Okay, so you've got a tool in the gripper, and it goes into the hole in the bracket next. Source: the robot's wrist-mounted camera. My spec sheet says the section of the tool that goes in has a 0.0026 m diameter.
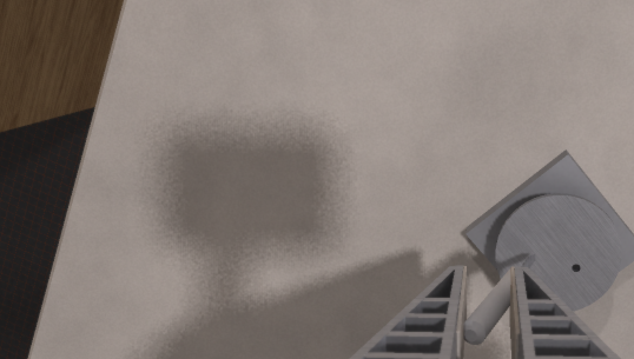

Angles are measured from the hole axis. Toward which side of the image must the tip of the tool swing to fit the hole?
Left
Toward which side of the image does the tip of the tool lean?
Right
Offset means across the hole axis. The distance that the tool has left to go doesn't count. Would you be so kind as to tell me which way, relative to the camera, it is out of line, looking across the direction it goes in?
Toward the camera
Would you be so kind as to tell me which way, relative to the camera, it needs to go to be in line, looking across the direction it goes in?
Away from the camera
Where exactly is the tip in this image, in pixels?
[535, 255]
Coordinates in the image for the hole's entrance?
[576, 268]
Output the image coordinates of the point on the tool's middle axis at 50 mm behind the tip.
[486, 315]
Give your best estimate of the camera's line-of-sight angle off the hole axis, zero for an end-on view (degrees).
22°
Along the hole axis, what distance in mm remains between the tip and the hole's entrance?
5 mm
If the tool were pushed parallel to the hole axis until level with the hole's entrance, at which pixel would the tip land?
[534, 249]
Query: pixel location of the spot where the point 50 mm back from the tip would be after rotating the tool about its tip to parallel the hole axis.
[541, 319]
